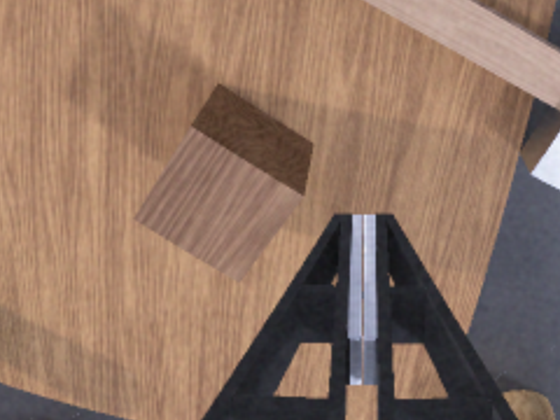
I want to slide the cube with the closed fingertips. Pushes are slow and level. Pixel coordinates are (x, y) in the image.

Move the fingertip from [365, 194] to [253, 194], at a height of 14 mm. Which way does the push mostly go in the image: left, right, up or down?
left

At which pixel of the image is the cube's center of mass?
[227, 180]

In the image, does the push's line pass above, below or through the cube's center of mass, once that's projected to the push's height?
Below it

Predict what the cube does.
It slides, and turns clockwise by about 20° (seen from above).
